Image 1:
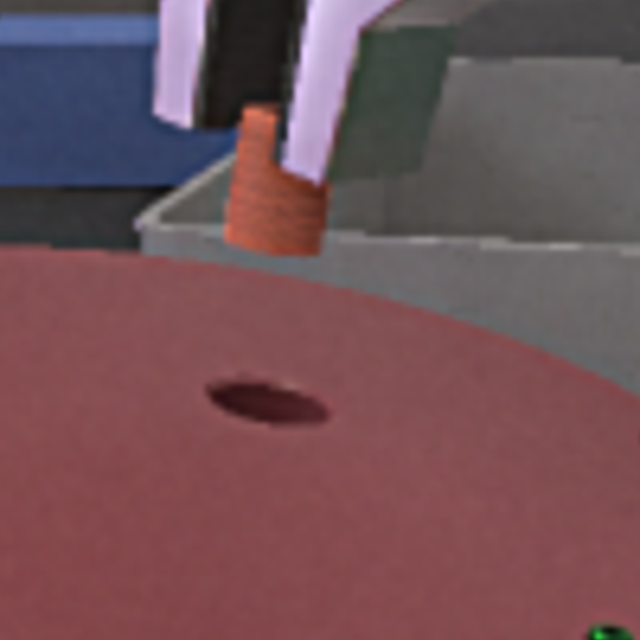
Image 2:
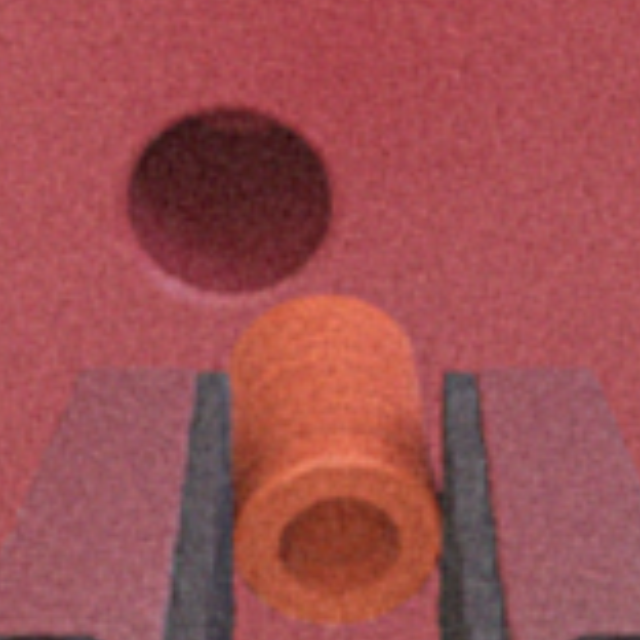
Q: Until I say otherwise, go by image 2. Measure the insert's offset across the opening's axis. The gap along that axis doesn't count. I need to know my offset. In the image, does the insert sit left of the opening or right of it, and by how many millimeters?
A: Right of it, 6.5 mm
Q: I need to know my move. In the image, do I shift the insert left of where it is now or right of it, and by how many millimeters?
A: Left of it, 6.5 mm
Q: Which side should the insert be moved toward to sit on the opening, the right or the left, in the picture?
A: left
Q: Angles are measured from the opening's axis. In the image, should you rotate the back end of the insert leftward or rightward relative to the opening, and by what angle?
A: Leftward, 4°
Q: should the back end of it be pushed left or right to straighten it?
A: left
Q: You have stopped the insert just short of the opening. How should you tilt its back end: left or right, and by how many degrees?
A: Left, 4°
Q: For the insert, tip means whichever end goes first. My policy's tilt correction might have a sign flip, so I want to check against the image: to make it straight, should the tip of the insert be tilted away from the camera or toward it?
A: The tip should be tilted away from the camera.
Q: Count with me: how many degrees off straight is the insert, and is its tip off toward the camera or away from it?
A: 4 degrees, toward the camera.
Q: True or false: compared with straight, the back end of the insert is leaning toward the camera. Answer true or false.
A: false
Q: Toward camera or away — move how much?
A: 2.4 mm toward the camera.
